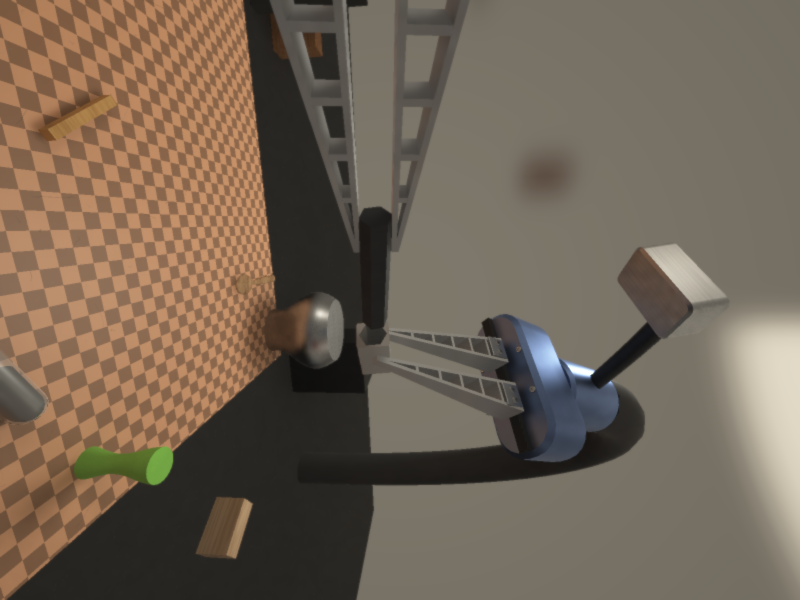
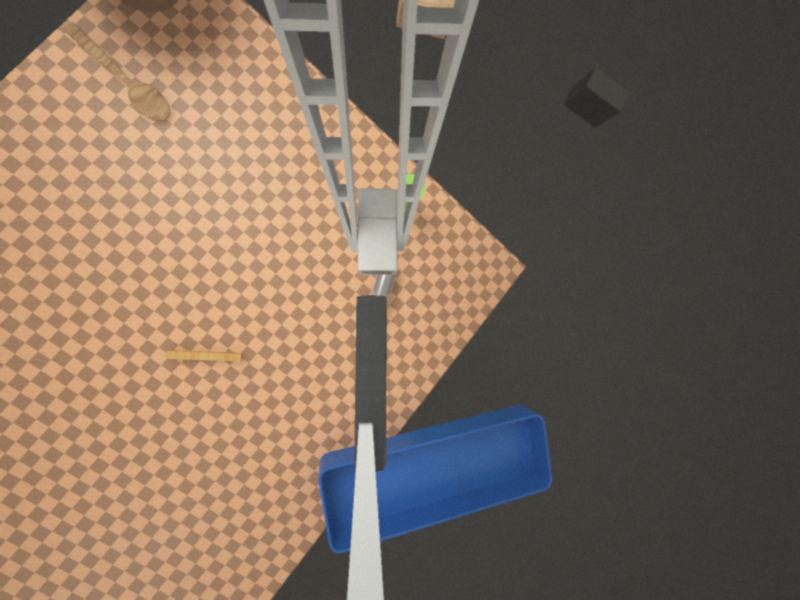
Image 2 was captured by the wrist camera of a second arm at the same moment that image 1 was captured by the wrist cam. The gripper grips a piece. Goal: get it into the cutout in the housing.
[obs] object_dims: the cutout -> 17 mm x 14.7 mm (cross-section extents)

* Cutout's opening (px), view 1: [372, 334]
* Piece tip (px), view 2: [371, 296]
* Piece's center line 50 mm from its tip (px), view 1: [375, 257]
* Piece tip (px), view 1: [375, 319]
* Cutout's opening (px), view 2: [377, 272]
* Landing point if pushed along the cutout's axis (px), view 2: [371, 271]
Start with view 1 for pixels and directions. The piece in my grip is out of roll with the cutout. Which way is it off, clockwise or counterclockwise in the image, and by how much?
Counterclockwise, by 11°.
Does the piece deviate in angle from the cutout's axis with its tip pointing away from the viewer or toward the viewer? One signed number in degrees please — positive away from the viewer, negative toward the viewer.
0
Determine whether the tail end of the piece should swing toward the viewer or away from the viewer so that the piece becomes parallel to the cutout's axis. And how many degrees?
0 deg
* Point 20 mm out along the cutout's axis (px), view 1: [370, 314]
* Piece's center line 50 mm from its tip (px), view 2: [370, 410]
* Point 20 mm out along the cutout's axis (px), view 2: [377, 316]
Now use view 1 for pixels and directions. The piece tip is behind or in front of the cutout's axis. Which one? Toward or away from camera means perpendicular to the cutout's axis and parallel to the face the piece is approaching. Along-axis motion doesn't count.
Behind
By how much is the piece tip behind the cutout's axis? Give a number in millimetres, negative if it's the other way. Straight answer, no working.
2
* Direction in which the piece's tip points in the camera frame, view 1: [-0.06, 0.63, 0.78]
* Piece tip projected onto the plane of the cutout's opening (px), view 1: [376, 330]
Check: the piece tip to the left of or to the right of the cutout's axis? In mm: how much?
Right, 2 mm
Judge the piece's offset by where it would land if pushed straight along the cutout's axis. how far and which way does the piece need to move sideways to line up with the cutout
2 mm left
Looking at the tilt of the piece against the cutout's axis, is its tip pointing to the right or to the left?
Left
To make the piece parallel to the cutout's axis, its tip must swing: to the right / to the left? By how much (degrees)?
Right, 4 deg
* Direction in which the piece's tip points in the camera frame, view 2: [0.00, -0.99, 0.11]
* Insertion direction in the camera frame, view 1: [0.01, 0.62, 0.79]
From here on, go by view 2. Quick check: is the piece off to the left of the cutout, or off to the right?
It's off to the left.
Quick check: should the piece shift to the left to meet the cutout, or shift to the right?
It should shift to the right.
